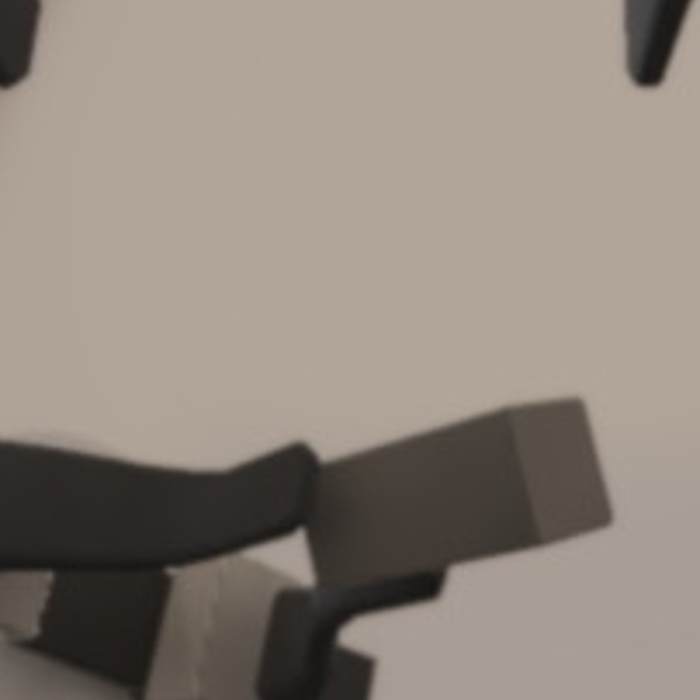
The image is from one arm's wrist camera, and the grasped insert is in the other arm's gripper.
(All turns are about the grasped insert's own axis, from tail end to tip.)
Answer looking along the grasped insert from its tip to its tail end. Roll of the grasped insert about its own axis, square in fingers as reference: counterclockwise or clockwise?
Counterclockwise
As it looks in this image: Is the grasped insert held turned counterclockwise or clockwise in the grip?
Counterclockwise
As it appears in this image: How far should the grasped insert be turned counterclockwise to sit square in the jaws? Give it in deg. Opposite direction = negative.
-31
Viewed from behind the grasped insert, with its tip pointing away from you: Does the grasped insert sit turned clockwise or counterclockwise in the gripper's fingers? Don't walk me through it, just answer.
Clockwise
